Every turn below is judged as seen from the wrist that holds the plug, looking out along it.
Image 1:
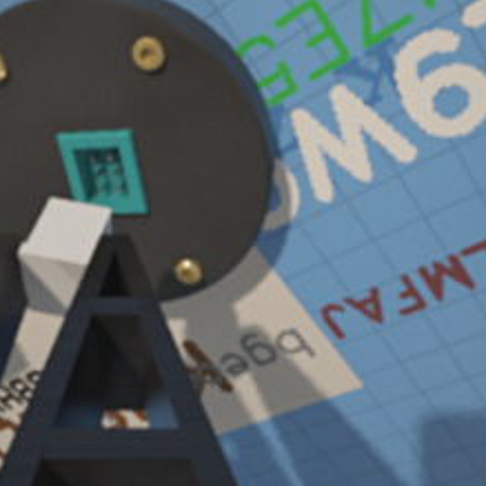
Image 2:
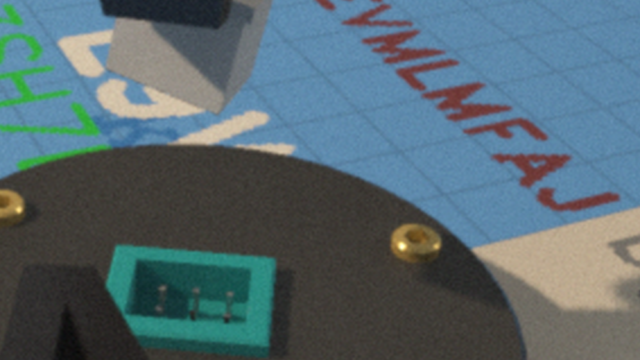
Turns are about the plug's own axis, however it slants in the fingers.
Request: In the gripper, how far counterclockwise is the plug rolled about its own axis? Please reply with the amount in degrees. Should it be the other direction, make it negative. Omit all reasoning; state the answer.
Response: -6
